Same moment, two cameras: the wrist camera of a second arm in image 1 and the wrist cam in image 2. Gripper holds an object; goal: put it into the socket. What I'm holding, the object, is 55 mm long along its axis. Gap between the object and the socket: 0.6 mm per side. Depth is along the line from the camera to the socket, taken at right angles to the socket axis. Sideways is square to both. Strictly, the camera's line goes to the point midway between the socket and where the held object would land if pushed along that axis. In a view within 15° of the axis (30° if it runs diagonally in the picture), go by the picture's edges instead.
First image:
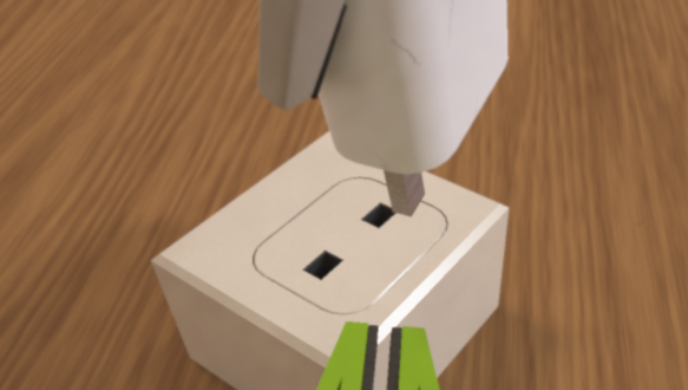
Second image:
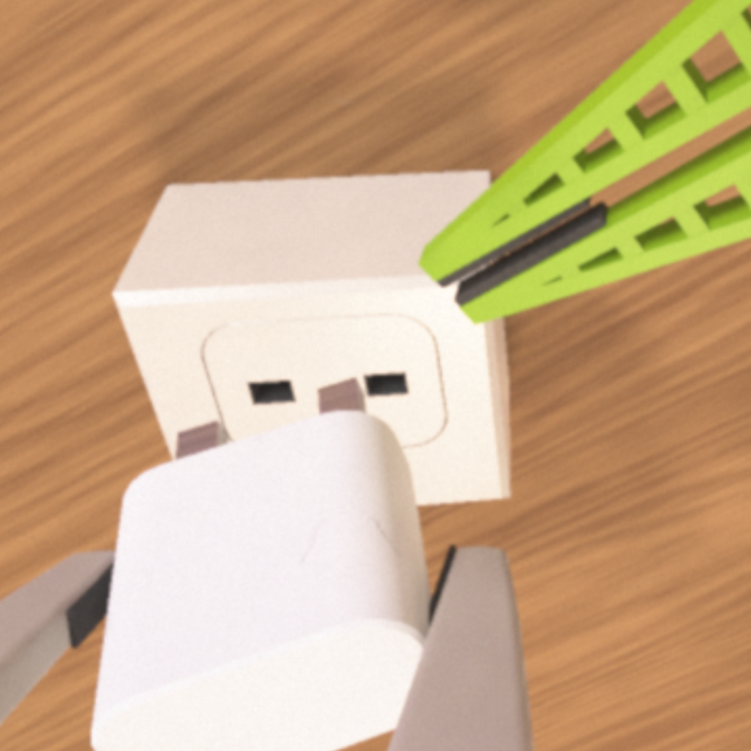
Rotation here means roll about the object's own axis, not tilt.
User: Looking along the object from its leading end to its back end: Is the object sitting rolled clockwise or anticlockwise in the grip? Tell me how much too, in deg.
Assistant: Clockwise, 10°
